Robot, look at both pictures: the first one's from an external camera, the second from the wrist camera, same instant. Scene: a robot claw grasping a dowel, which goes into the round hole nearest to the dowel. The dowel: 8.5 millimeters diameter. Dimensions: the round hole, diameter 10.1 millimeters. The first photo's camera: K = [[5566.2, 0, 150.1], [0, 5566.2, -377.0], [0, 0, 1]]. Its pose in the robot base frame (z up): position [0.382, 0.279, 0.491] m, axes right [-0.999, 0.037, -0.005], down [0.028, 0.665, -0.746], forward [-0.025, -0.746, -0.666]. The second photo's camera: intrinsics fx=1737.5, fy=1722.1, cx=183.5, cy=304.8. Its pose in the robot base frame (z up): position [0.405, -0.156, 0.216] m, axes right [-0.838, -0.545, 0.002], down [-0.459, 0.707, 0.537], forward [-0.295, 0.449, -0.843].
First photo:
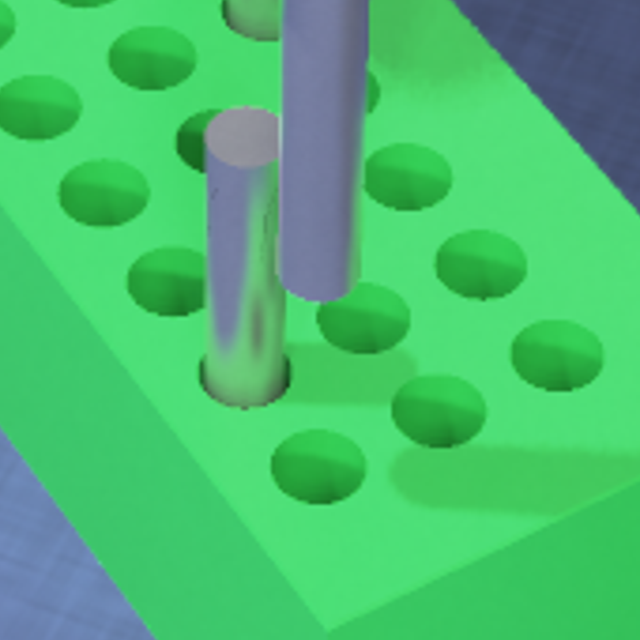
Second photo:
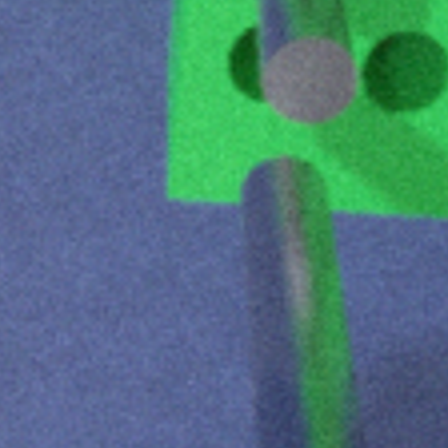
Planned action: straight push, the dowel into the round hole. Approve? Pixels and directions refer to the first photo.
Yes. It's lined up and straight, so guide it straight in.
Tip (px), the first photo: (319, 270)
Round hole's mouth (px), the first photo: (318, 466)
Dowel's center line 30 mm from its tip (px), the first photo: (324, 63)
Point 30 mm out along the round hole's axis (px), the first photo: (323, 274)
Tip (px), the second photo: (283, 194)
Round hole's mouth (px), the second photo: (273, 62)
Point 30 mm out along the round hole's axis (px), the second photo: (287, 192)
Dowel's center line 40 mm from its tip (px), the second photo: (310, 445)
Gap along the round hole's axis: 30.7 mm
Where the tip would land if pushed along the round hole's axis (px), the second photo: (269, 61)
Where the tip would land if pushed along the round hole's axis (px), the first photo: (314, 467)

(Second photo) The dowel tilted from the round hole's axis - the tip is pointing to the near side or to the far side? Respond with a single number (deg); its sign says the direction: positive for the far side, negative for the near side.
0

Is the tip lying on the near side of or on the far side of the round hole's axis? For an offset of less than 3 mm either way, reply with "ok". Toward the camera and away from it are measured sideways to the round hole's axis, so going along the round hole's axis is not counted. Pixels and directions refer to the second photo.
ok
